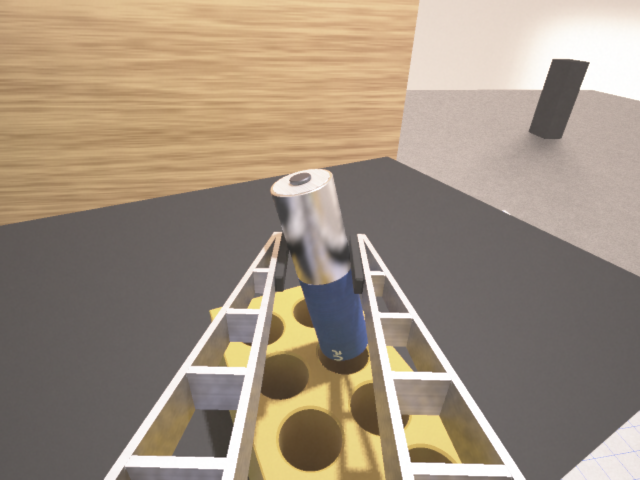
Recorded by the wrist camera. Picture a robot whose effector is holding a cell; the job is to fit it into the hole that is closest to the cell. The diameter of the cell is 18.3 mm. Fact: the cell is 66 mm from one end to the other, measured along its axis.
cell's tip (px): [344, 341]
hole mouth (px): [343, 351]
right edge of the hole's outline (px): [368, 355]
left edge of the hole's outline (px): [318, 348]
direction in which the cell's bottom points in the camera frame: [0.23, 0.83, 0.50]
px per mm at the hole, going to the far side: 2.0
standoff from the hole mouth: 5.5 mm
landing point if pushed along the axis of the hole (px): [343, 351]

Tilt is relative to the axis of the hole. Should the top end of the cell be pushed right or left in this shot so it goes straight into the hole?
Right.
